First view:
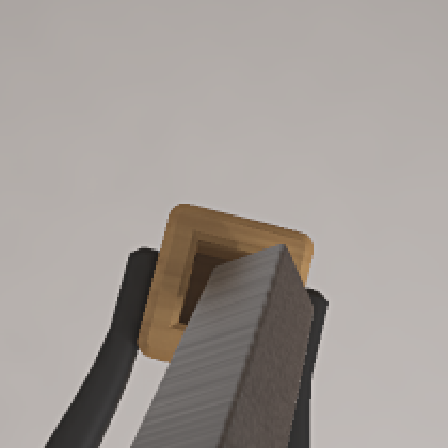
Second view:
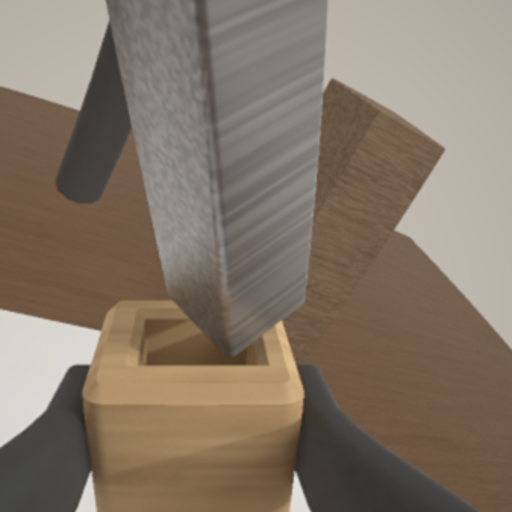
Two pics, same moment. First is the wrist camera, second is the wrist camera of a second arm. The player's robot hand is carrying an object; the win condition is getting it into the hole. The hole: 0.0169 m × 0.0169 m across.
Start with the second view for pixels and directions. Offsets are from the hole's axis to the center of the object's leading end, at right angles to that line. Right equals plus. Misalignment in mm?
6 mm
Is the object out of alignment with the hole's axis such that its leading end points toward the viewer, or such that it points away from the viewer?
away
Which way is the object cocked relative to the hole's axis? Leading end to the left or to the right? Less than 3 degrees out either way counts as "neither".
right
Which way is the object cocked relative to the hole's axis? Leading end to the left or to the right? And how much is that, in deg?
right, 3.9 degrees
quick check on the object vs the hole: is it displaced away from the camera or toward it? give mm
away from the camera, 1 mm
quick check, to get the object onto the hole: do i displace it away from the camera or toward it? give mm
toward the camera, 1 mm
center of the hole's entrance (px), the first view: [230, 290]
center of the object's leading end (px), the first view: [263, 290]
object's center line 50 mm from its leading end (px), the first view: [214, 442]
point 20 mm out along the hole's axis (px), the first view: [237, 280]
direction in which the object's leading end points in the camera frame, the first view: [0.25, -0.56, 0.79]
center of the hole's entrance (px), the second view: [196, 334]
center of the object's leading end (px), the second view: [235, 296]
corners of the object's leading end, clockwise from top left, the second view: [165, 293], [241, 241], [307, 300], [229, 359]
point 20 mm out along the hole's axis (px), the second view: [197, 202]
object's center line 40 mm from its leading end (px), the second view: [220, 62]
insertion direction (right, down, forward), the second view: [0.00, 0.91, 0.42]
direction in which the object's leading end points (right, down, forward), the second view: [0.09, 0.54, 0.84]
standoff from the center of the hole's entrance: 0.006 m
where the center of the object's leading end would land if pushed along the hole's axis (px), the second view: [234, 331]
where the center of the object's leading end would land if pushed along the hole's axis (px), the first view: [261, 292]
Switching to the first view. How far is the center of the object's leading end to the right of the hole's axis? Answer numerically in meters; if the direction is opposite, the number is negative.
0.006
